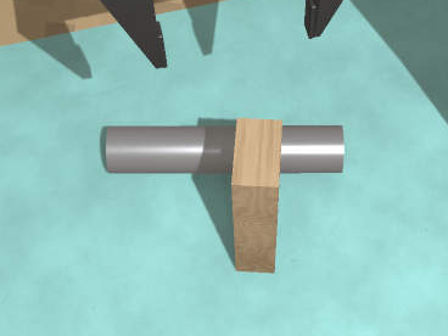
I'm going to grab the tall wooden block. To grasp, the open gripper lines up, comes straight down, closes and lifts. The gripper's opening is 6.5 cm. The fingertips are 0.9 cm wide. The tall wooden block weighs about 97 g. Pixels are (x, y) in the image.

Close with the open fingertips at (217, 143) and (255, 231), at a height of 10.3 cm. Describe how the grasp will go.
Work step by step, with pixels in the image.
Way in: clear.
The fingers overlap it by 2.5 cm from their tips.
They meet a corner or a slope.
That's too steep for friction to hold.
Answer: It slips out as the fingers close.
